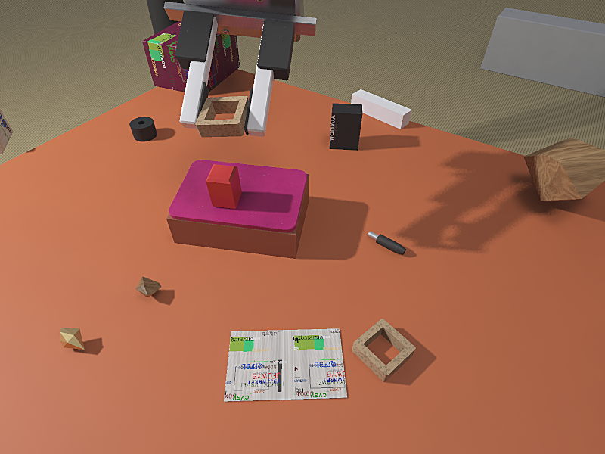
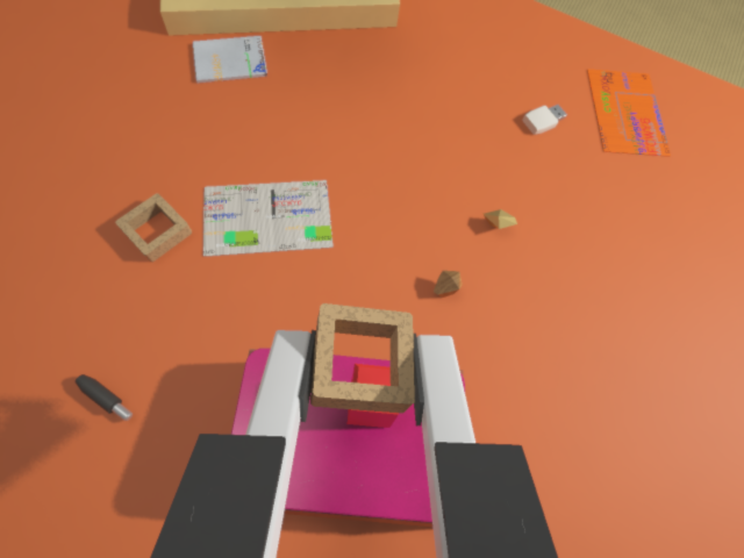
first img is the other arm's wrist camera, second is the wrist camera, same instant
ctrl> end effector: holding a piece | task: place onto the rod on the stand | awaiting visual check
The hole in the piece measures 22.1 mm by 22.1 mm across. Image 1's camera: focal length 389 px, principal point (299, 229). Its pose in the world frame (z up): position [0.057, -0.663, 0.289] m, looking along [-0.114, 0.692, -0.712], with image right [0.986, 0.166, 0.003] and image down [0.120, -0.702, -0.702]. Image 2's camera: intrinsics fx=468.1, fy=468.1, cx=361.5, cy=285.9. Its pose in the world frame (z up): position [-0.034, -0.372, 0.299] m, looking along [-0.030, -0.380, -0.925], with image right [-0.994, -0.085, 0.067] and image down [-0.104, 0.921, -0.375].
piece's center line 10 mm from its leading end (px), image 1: (222, 111)
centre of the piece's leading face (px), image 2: (359, 363)
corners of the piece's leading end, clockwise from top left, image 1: (211, 110), (251, 108), (242, 136), (200, 137)
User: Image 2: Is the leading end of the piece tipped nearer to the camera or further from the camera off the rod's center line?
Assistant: nearer
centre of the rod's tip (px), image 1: (221, 172)
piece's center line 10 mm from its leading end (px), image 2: (365, 353)
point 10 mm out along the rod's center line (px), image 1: (219, 163)
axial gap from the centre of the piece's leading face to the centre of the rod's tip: 47.0 mm
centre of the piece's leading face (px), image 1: (226, 122)
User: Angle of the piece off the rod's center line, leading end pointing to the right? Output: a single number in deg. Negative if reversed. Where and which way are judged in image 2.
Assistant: -5.2
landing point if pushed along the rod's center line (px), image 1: (235, 169)
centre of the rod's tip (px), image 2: (376, 387)
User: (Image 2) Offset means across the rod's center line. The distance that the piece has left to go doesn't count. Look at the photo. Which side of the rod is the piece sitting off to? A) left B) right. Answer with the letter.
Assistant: A
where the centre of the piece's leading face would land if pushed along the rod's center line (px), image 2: (352, 397)
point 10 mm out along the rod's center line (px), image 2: (378, 380)
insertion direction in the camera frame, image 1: [0.01, 0.63, 0.78]
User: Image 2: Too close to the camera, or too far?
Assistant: Too close.
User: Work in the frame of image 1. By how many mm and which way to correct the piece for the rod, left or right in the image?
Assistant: 11.8 mm left
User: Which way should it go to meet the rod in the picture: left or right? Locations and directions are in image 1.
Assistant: Left
